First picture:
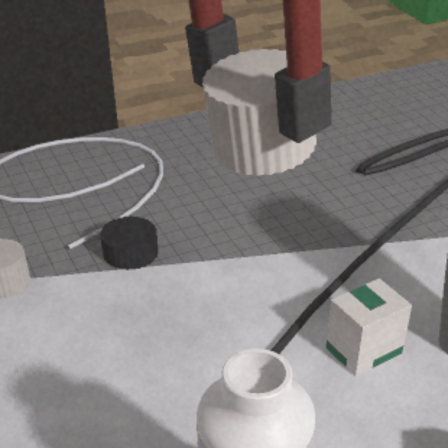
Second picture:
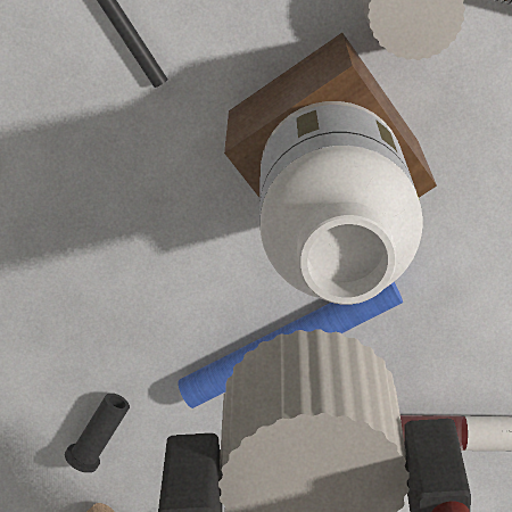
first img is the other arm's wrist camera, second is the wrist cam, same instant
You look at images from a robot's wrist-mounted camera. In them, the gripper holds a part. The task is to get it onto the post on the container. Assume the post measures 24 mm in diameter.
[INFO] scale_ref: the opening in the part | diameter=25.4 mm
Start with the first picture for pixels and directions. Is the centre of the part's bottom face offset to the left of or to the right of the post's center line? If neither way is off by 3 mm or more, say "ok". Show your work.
Leading end at (264, 144), post at (257, 372)
Gap along the axis ≈ 77.0 mm
Pushed straight on, it lands at (258, 340)
Its miss has a component of 0.7 px to the right
Scale that way ≈ 2.89 px/mm
Offset = 0.7 / 2.89 = 0.2 mm
Final answer: ok
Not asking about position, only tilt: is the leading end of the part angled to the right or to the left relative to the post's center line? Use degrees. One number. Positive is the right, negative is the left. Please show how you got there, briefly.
Leading end at (264, 144)
20 mm back along its center line: (258, 80)
If it were straight, that would be at (266, 77)
The difference has a component of 8.0 px to the left
At about 3.74 px/mm, that's 8.0 / 3.74 = 2.1 mm
Its rear end leans asin(2.1 / 20) = 6° that way, so its leading end points to the right
Final answer: 6
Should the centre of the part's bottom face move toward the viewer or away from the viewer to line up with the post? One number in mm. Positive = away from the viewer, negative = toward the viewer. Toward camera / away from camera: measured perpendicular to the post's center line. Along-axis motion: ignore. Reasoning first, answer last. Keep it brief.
The first picture: leading end at (264, 144), post at (257, 372)
The second picture: leading end at (310, 399), post at (347, 261)
Let g be the gap along the axis, d the offset away from the first picture's camera, and s the offset to the right in the first picture
s ≈ 0.2 mm
In the first picture it looks 65.1 mm out along the axis: 0.7 g + 0.71 d = 65.1
In the second picture it looks 22.3 mm out along the axis: 0.43 g - 0.67 d - 0.61 s = 22.3
Solving: g = 76.9 mm, d = 15.9 mm
Final answer: -15.9
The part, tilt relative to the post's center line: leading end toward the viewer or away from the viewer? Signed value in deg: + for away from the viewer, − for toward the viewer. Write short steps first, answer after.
If it were straight, the part would be seen about 61° from end-on
It's seen about 57° from end-on
Its rear end leans 61 - 57 = 4° toward the viewer, so its leading end points away from the viewer
Final answer: 4
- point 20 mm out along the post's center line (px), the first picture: (258, 328)
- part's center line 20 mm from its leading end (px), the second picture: (314, 482)
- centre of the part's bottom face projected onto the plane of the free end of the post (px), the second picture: (297, 225)
